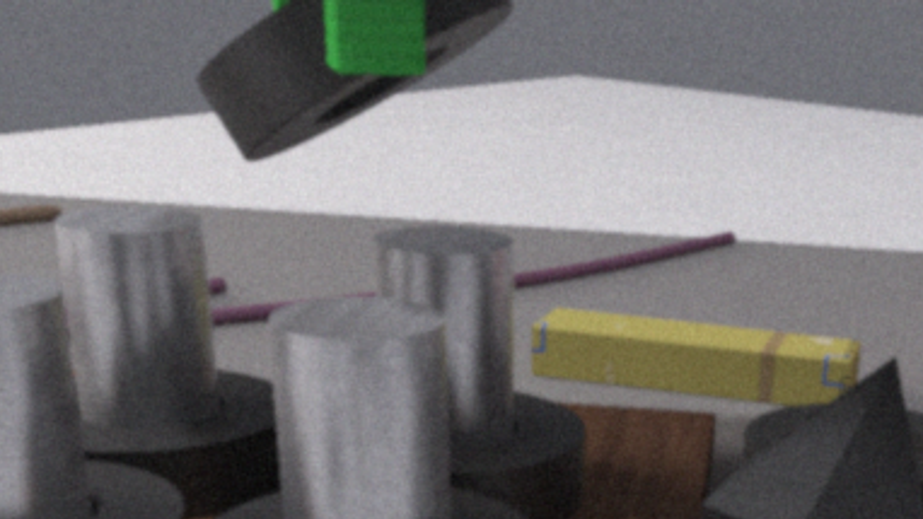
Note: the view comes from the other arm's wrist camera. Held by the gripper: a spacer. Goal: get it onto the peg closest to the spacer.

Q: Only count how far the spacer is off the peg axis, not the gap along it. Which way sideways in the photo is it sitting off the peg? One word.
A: left
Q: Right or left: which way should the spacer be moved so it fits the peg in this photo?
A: right
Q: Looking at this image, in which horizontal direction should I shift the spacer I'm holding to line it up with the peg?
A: To the right.
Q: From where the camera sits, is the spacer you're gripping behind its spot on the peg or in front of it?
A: In front
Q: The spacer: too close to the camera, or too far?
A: Too close
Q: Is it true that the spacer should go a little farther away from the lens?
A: Yes
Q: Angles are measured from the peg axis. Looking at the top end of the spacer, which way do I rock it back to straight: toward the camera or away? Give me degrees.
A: Toward the camera, 12.3°
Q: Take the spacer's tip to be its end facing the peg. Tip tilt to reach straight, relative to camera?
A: 12.3° away from the camera.
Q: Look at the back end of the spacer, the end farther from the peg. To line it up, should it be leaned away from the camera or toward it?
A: Toward it
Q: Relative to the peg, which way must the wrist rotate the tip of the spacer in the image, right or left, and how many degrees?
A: Left, 30.1 degrees
